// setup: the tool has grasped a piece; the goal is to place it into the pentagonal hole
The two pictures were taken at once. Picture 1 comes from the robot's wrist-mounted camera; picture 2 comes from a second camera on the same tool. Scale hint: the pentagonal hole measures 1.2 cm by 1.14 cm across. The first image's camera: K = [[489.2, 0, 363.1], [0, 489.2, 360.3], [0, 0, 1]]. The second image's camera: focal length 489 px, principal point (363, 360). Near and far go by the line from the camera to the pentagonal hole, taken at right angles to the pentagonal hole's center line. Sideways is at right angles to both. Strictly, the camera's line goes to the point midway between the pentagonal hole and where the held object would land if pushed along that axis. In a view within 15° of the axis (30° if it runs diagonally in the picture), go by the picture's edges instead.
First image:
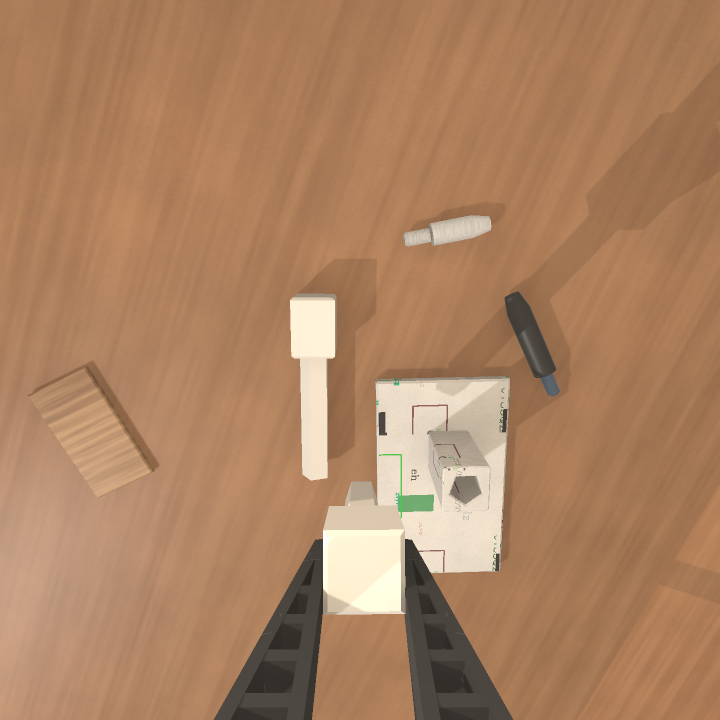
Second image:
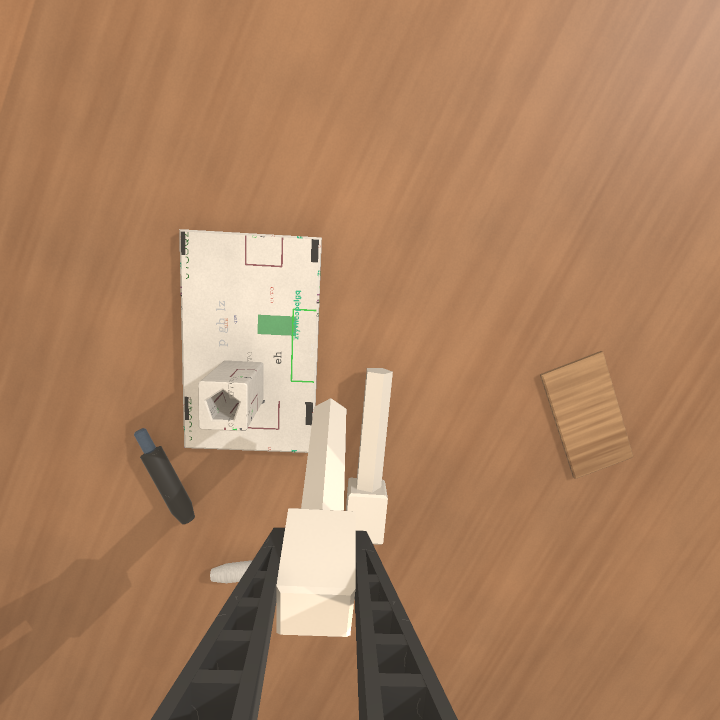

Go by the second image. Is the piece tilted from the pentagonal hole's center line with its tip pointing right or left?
left
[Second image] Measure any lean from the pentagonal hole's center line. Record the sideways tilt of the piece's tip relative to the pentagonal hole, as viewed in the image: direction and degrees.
Left, 6.5°
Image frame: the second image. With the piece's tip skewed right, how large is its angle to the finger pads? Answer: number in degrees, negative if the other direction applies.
0.7
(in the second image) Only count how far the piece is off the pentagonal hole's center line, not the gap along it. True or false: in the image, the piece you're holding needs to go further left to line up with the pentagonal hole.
True
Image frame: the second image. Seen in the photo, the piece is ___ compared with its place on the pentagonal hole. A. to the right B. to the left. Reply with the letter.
A
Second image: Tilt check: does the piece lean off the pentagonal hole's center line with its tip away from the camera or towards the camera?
towards
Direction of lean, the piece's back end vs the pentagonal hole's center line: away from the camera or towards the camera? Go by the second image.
away
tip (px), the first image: (361, 495)
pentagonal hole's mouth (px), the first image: (466, 489)
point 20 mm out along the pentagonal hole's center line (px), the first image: (479, 519)
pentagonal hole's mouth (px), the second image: (222, 406)
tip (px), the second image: (329, 412)
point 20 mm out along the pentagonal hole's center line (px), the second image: (207, 425)
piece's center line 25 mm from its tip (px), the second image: (326, 458)
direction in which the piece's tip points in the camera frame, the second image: [-0.02, -0.49, 0.87]
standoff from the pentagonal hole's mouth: 1.6 mm
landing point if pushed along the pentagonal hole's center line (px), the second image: (330, 410)
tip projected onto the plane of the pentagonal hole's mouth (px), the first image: (361, 493)
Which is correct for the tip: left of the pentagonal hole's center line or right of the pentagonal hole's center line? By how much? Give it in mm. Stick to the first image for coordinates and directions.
38.0 mm left
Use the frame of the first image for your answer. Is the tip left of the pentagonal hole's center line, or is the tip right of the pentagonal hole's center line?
left
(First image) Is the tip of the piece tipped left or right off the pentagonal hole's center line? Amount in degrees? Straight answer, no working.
3.7 degrees left
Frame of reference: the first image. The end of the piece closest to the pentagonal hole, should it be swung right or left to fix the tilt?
It should be swung right.
